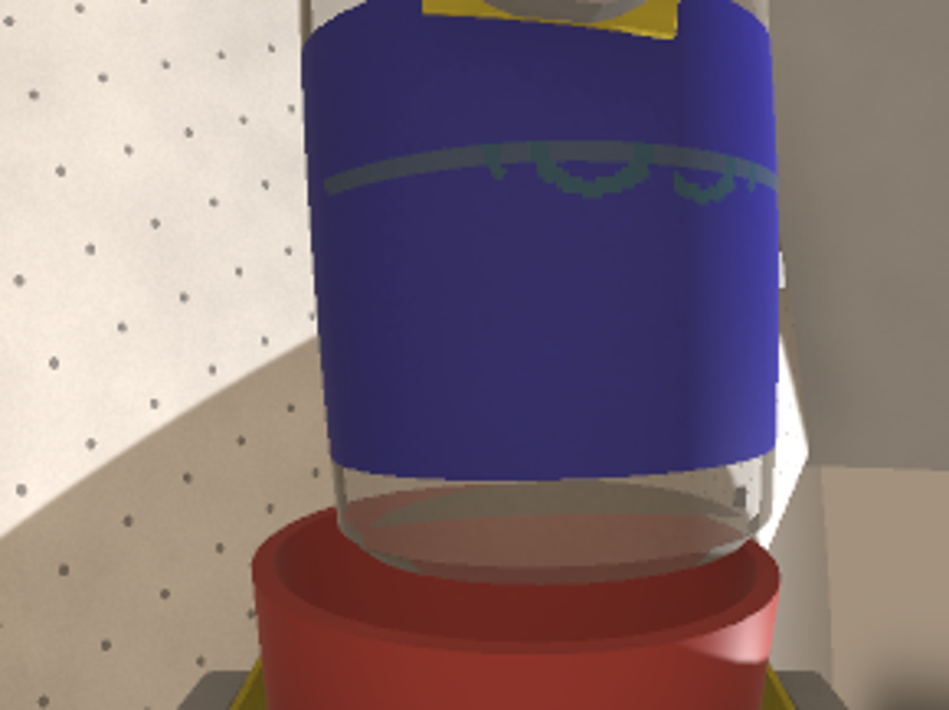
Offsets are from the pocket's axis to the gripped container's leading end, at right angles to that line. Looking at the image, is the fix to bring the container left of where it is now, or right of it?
The fix is to bring it left.
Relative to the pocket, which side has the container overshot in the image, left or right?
Right
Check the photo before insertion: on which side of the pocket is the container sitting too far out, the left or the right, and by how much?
The right, 4 mm
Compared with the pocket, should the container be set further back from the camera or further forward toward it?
Further forward
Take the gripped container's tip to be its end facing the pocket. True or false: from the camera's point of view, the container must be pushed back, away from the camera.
False
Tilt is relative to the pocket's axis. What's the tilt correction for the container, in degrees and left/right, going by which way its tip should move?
3.8° left
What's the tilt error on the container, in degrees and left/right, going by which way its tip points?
3.8° right
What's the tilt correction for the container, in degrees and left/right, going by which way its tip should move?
3.8° left
